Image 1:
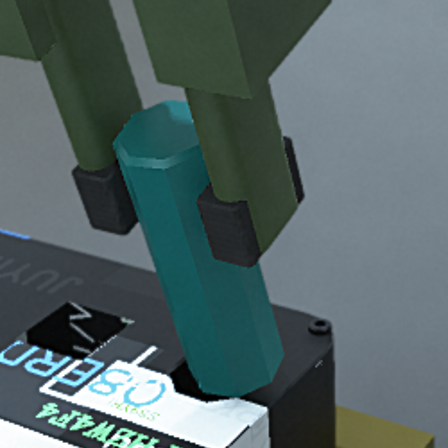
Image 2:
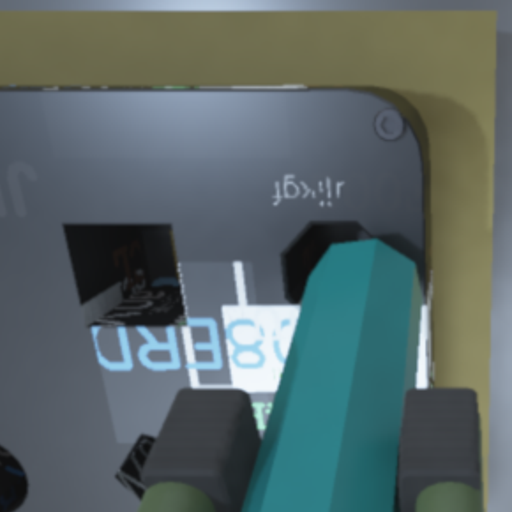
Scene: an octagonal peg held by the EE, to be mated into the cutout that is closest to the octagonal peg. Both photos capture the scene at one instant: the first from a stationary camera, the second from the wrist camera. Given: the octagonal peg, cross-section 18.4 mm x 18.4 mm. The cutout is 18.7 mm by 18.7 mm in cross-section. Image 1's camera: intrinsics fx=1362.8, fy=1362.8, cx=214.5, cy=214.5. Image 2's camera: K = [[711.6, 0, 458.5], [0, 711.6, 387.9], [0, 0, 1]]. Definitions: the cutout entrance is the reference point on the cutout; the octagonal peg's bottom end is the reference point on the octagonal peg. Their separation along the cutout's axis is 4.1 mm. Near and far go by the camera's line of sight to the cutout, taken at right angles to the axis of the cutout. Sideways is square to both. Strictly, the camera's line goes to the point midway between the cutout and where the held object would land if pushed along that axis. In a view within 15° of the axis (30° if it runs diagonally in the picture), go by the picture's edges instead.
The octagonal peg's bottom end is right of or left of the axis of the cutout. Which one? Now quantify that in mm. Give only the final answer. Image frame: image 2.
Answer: Right, 5 mm
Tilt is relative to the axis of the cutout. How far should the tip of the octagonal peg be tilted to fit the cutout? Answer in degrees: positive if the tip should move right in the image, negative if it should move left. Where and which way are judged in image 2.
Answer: +8°
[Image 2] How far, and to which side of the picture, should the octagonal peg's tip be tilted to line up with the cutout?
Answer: 8° to the right
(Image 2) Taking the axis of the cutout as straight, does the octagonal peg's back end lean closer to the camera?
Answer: No
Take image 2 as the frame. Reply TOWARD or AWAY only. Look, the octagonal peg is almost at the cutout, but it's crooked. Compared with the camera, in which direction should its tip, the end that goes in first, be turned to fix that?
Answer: AWAY
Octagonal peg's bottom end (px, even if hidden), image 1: [237, 365]
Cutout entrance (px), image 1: [216, 374]
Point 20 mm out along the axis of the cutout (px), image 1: [210, 290]
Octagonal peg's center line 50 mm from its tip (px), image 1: [181, 181]
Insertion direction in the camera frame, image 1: [0.06, 0.90, 0.44]
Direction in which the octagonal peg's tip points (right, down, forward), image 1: [0.22, 0.74, 0.63]
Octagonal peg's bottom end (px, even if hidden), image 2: [367, 285]
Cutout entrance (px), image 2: [337, 276]
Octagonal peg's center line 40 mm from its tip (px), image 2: [338, 449]
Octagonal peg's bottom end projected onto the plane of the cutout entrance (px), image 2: [370, 278]
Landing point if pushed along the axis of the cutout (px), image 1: [238, 382]
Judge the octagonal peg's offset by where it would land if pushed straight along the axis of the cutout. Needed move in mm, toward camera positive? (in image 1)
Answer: -4 mm
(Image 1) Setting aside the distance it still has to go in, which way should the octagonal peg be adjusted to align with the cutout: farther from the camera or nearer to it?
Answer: Farther
